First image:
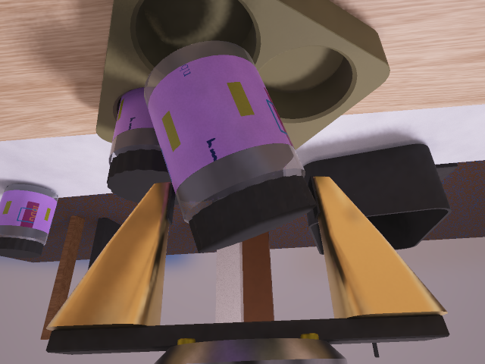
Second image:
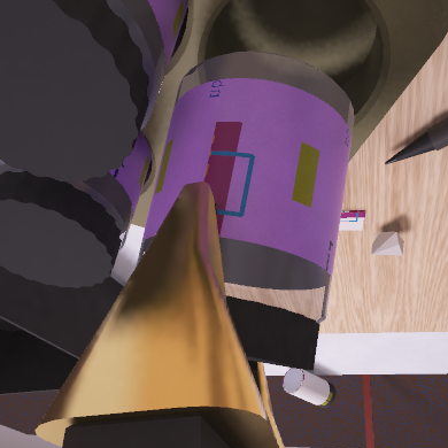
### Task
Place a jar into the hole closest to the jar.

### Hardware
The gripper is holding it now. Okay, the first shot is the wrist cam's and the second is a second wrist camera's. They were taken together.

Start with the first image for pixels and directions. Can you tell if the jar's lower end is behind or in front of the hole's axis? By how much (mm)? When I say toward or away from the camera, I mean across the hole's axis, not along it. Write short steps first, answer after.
The first image: leading end at [200, 83], hole at [197, 46]
The second image: leading end at [264, 110], hole at [290, 74]
Let g be the gap along the axis, d the offset away from the first image's camera, and s the offset to the right in the first image
s ≈ 2.2 mm
In the first image it looks 15.8 mm out along the axis: 0.63 g + 0.77 d - 0.01 s = 15.8
In the second image it looks -7.1 mm across the axis (right is positive): -1.0 d - 0.07 s = -7.1
Solving: g = 16.6 mm, d = 6.9 mm
Answer: Behind, 6.9 mm
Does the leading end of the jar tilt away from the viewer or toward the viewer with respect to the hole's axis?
Toward
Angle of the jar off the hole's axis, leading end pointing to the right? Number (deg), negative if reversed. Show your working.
Leading end at [200, 83]
50 mm back along its center line: [237, 176]
If it were straight, that would be at [195, 177]
The difference has a component of 42.9 px to the right
At about 2.4 px/mm, that's 42.9 / 2.4 = 17.9 mm
Its tail end leans asin(17.9 / 50) = 21° that way, so its leading end points to the left
Answer: -21
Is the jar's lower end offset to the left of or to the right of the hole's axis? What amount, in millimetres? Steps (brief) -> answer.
Leading end at [200, 83], hole at [197, 46]
Gap along the axis ≈ 16.4 mm
Pushed straight in, it lands at [201, 58]
Its miss has a component of 4.6 px to the right
Scale that way ≈ 2.07 px/mm
Offset = 4.6 / 2.07 = 2.2 mm
Answer: Right, 2.2 mm
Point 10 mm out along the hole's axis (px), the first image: [196, 61]
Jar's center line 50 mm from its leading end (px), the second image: [235, 266]
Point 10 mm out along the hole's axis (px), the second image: [289, 93]
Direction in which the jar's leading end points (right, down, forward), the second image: [0.18, -0.96, 0.20]
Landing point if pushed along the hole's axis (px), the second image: [268, 79]
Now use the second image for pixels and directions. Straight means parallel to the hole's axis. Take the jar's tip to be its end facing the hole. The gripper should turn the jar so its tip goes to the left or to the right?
So the tip goes to the left.
